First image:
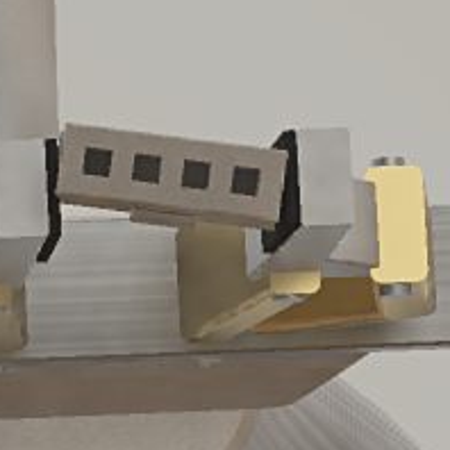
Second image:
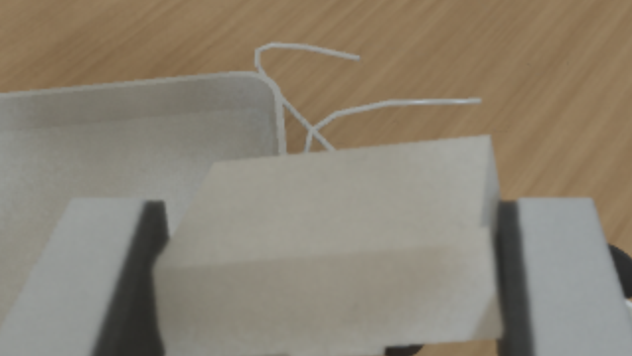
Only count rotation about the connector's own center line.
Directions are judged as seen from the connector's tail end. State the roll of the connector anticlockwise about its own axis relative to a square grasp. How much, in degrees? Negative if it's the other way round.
10

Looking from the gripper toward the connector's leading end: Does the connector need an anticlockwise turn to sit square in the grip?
no
